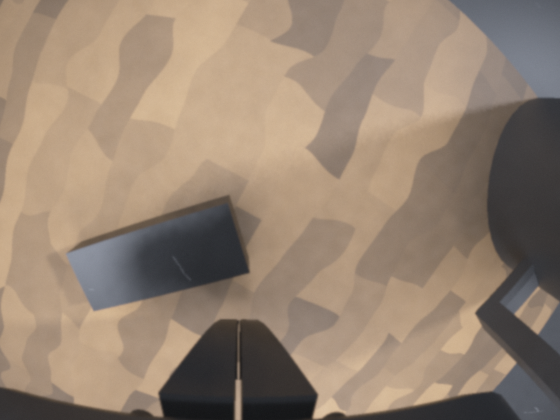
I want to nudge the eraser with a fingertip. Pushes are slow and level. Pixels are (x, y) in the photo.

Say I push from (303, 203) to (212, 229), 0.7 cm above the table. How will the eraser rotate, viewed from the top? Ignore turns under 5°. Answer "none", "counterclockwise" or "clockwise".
none
